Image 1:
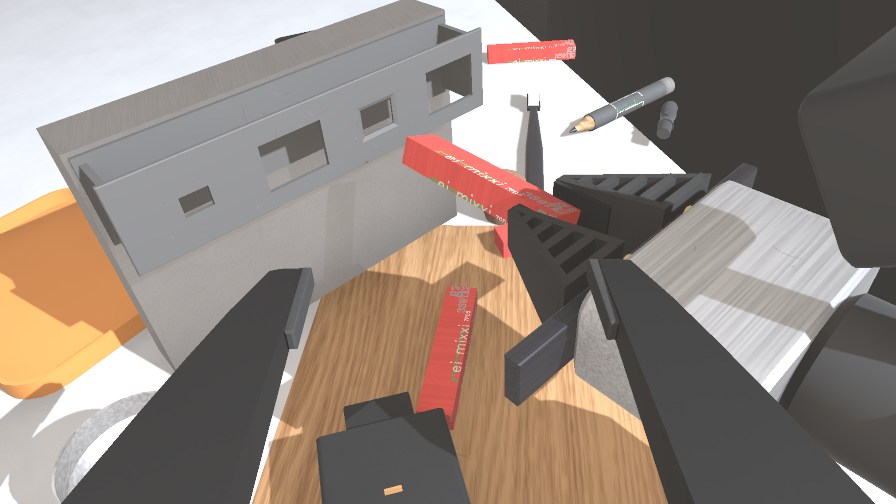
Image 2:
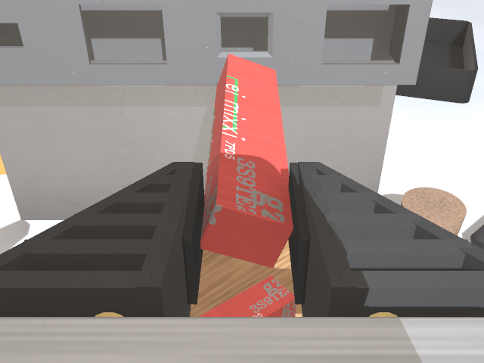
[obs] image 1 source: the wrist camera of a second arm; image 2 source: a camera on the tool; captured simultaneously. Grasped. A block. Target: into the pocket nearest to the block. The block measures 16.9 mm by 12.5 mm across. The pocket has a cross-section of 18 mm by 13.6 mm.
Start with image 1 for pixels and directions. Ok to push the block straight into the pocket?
No. Twist the block 20° anticlockwise, as seen from its rear end. Shift the block 3.8 mm toward the top of the picture and 4.5 mm nearer to the camera. Then push it straight in.
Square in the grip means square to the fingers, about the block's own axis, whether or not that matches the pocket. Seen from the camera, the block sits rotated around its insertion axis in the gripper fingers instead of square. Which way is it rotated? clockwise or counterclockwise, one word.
clockwise
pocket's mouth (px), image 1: (378, 117)
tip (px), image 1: (417, 148)
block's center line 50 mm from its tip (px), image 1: (497, 191)
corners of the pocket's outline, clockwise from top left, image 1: (361, 111), (391, 97), (395, 123), (365, 137)
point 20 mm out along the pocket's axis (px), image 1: (405, 132)
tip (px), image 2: (245, 77)
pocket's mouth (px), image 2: (244, 35)
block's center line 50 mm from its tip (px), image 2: (245, 152)
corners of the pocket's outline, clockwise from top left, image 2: (220, 17), (268, 17), (267, 52), (221, 52)
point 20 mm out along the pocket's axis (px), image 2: (244, 53)
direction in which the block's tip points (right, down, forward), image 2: [0.00, -0.56, 0.83]
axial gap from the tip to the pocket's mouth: 27.2 mm
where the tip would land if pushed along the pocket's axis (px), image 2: (245, 50)
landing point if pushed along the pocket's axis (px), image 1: (381, 128)
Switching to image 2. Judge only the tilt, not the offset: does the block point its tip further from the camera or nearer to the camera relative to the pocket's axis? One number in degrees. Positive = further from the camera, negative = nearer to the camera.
0
